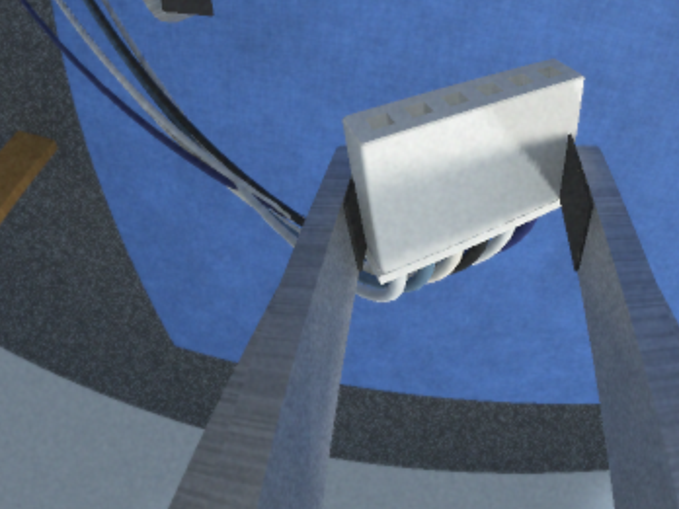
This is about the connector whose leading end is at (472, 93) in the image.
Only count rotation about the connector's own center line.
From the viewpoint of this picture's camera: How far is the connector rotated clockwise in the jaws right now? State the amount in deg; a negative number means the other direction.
-31
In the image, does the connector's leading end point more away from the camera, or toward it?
toward
